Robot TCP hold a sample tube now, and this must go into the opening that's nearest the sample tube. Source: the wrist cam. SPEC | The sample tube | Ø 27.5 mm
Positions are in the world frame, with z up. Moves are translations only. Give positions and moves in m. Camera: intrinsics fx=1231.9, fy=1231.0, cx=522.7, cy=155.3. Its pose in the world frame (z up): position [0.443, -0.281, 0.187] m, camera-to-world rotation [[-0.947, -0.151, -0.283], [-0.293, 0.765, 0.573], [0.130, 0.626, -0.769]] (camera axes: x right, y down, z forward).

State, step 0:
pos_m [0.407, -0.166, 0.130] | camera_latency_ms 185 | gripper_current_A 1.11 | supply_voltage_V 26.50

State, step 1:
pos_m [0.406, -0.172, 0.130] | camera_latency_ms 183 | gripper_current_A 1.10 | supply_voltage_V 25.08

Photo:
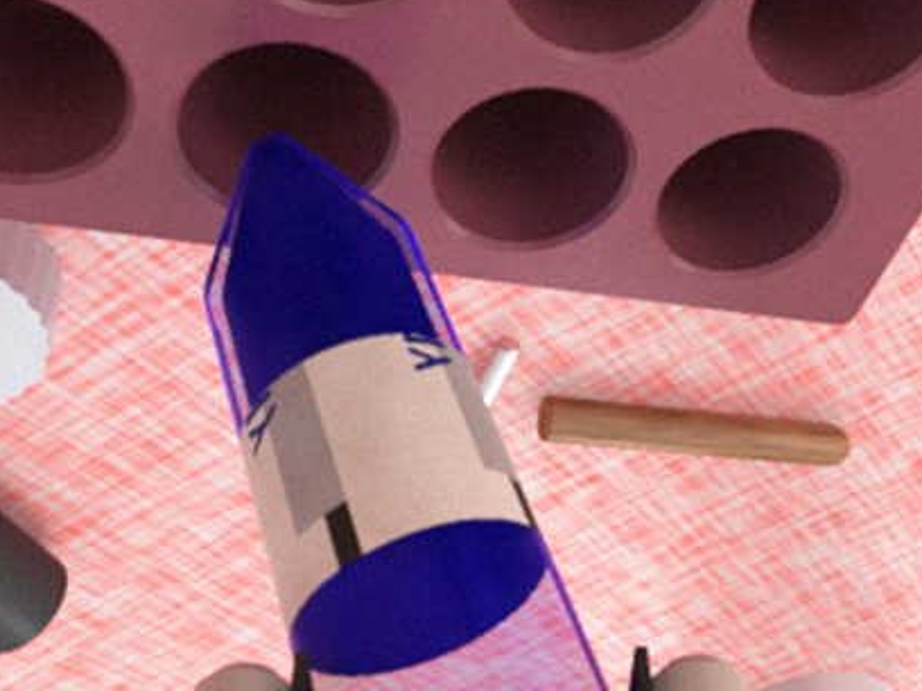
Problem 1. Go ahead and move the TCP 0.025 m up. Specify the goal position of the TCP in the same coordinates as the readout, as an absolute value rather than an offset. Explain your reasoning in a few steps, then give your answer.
Now at [0.406, -0.172, 0.130]
Move by [0.000, 0.000, 0.025]
x: 0.406 + 0.000 = 0.406
y: -0.172 + 0.000 = -0.172
z: 0.130 + 0.025 = 0.155
Final answer: [0.406, -0.172, 0.155]
